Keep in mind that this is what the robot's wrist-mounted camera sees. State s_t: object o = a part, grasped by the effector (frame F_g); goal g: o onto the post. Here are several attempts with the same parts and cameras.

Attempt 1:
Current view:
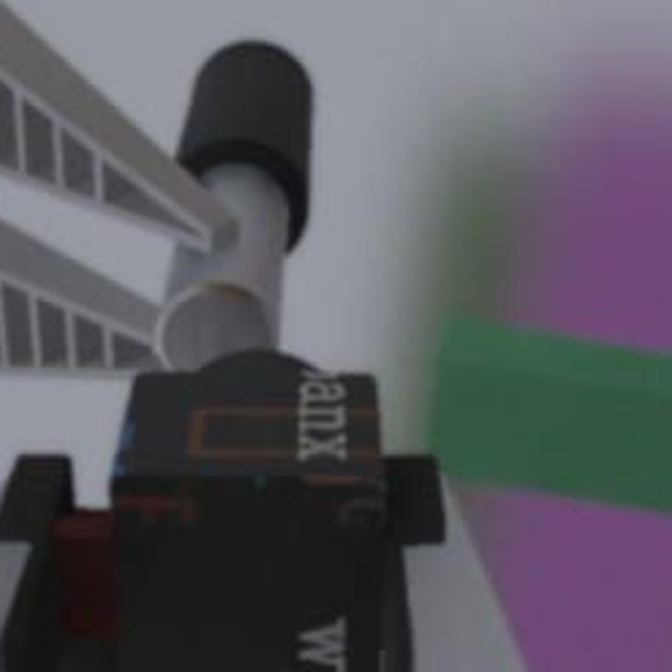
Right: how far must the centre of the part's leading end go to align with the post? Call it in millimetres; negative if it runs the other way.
-6
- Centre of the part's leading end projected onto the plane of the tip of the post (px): [266, 344]

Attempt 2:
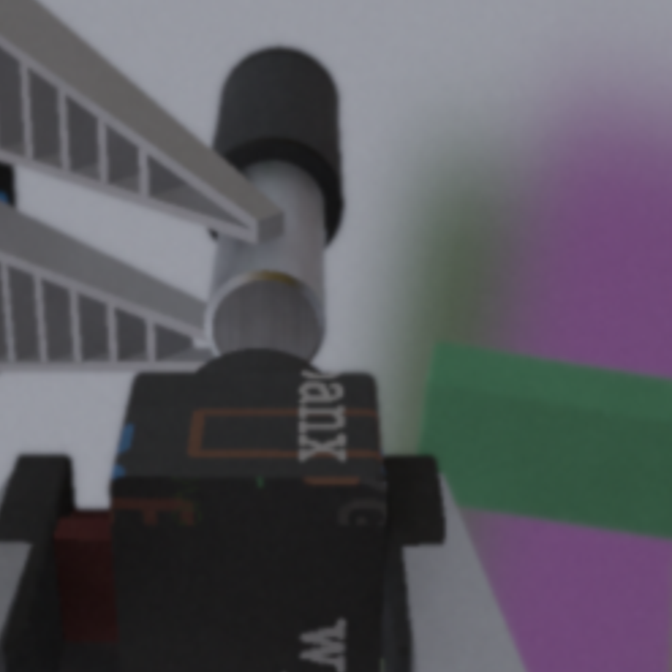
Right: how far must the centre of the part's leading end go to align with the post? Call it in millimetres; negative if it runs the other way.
0
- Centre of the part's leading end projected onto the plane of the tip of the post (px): [265, 329]

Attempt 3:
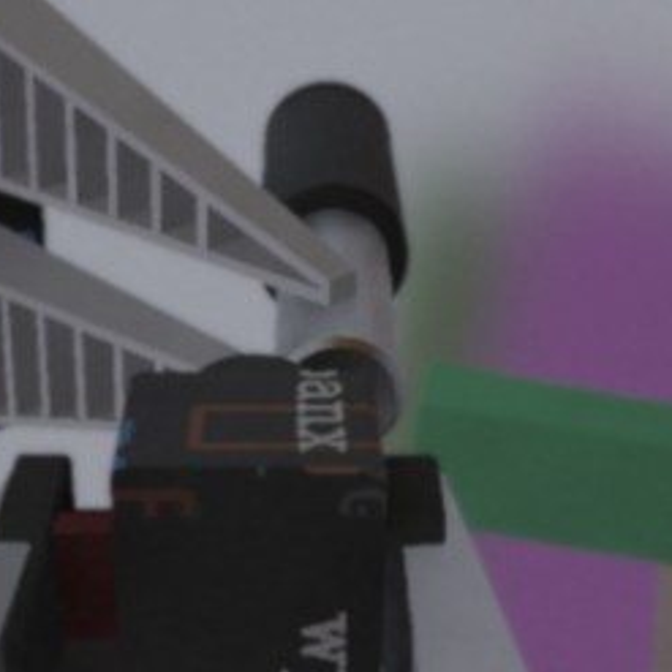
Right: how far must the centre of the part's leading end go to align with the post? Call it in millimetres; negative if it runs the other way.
10
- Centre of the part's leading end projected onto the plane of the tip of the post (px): [257, 399]

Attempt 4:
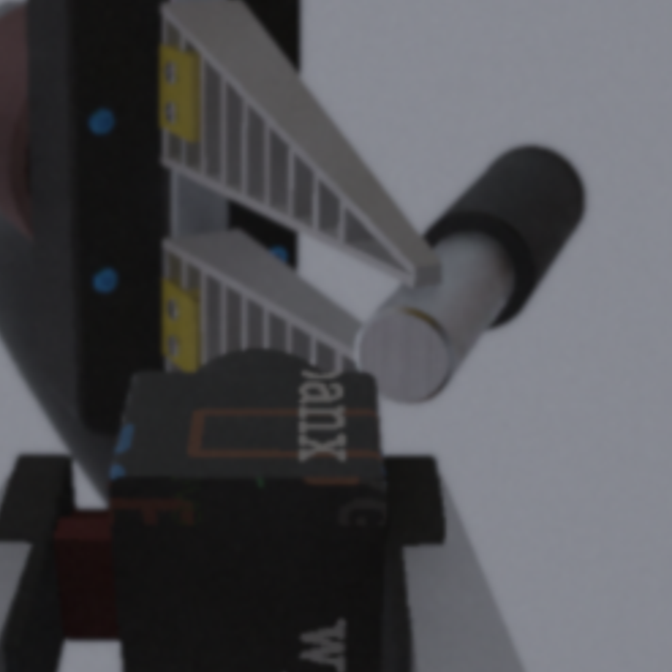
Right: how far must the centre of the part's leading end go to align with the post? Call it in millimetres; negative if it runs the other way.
0
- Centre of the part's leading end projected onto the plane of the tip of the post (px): [402, 278]

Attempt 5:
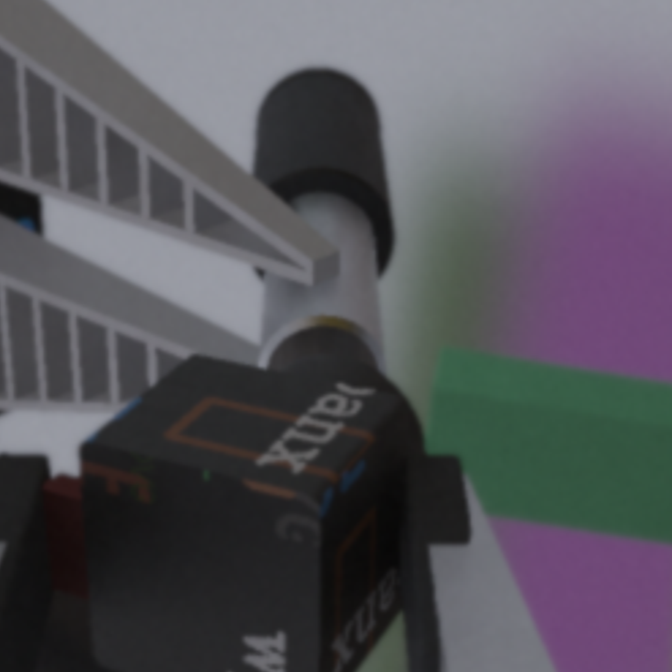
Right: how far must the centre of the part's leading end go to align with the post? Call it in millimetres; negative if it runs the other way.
-2
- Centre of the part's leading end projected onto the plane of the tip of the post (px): [340, 373]

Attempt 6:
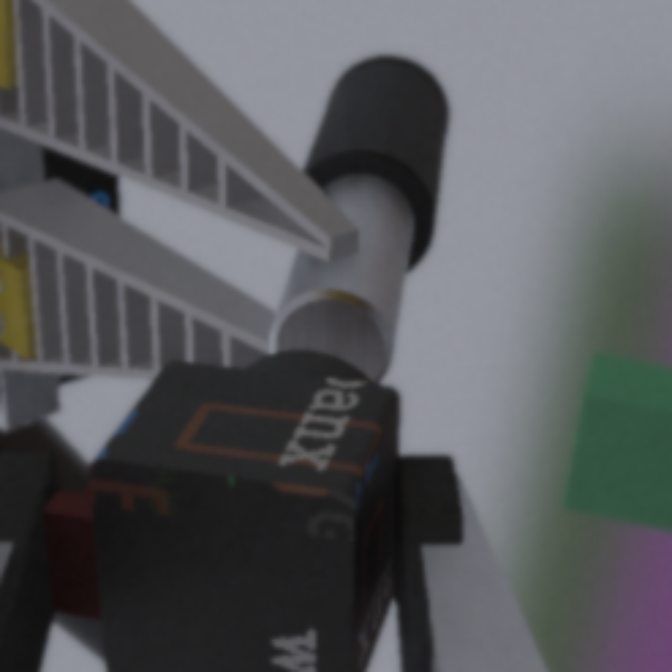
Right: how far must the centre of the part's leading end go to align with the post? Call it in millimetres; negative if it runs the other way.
0
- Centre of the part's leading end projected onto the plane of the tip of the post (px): [330, 349]

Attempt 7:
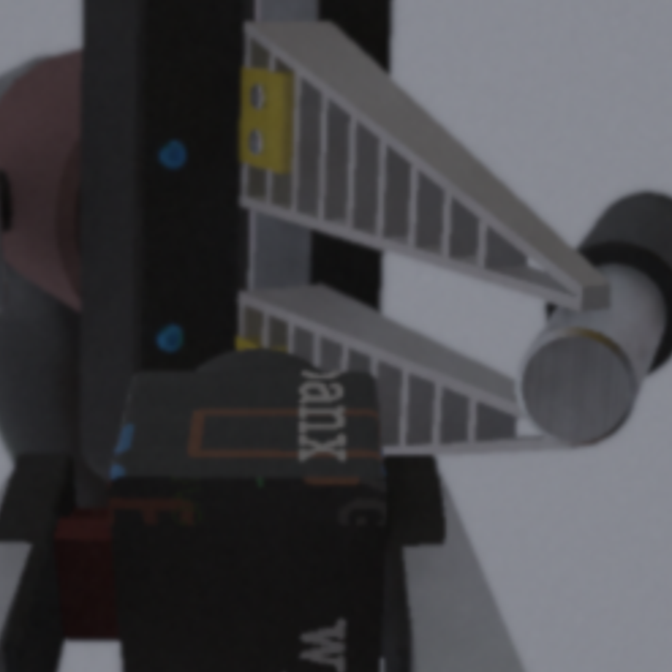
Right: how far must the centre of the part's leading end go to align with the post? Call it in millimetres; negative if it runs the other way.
32
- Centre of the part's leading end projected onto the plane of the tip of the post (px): [335, 364]

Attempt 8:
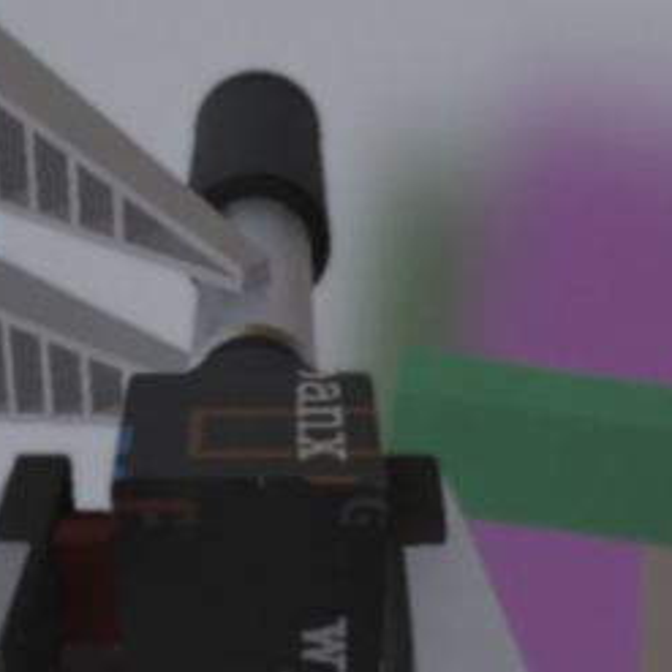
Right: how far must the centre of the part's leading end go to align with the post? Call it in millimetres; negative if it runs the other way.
0
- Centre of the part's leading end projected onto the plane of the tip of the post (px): [253, 387]
